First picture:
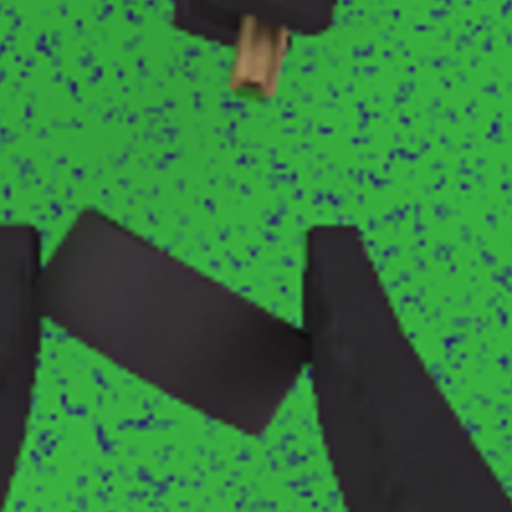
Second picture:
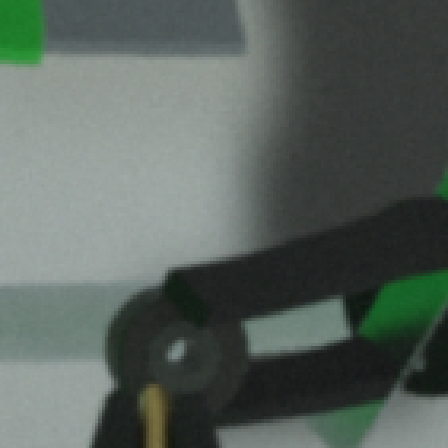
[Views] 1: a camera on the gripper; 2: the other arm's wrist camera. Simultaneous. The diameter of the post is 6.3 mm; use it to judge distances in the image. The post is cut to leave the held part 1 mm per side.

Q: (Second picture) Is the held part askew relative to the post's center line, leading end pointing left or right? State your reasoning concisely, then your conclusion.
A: Leading end at [185, 357]
10 mm back along its center line: [172, 350]
If it were straight, that would be at [184, 340]
The difference has a component of 12.3 px left
At about 4.22 px/mm, that's 12.3 / 4.22 = 2.9 mm
Its back end leans asin(2.9 / 10) = 17° that way, so its leading end points right
=> right
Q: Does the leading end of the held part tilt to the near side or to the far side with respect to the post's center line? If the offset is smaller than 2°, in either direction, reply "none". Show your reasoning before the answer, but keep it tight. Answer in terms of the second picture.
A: Leading end at [185, 357]
10 mm back along its center line: [172, 350]
If it were straight, that would be at [184, 340]
The difference has a component of 8.6 px to the far side
At about 3.72 px/mm, that's 8.6 / 3.72 = 2.3 mm
Its back end leans asin(2.3 / 10) = 13° that way, so its leading end points to the near side
=> near side
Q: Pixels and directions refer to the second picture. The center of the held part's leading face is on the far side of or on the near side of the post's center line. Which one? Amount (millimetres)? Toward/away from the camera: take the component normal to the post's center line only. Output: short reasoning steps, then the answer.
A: The second picture: leading end at [185, 357], post at [156, 397]
The first picture: leading end at [203, 273], post at [249, 94]
Let g be the gap along the axis, d the offset away from the second picture's camera, and s the offset to the right in the second picture
s ≈ 6.6 mm
In the second picture it looks 9.4 mm out along the axis: 0.46 g - 0.88 d + 0.03 s = 9.4
In the first picture it looks 22.2 mm out along the axis: 0.95 g - 0.11 d - 0.3 s = 22.2
Solving: g = 25.8 mm, d = 3.0 mm
=> 3.0 mm to the far side
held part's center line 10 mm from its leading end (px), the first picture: [158, 343]
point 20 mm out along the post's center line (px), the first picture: [216, 241]
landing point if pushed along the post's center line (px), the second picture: [189, 410]
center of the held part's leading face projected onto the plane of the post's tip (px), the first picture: [248, 75]
